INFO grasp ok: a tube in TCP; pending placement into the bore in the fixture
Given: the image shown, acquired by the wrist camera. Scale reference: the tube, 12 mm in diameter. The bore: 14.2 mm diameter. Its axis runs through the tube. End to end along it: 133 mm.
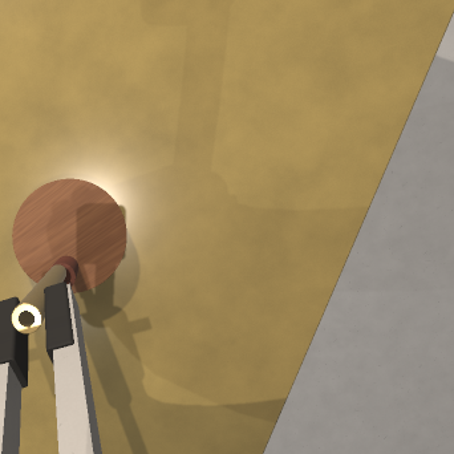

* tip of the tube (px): [58, 272]
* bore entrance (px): [61, 277]
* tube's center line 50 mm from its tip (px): [50, 284]
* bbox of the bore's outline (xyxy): [51, 267, 70, 286]
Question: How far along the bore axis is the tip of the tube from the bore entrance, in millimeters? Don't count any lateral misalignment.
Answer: Hard to tell from nearly end-on: probably 0 to 29 mm. A side view would settle it.
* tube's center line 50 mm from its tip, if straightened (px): [50, 284]
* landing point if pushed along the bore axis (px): [59, 271]
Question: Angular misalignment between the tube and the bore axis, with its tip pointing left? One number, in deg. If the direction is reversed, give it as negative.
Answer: 0
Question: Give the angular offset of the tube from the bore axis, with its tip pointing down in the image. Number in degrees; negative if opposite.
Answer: 0
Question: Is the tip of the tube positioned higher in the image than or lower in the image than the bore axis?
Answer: higher
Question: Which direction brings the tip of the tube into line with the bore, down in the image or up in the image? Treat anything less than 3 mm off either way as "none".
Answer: down
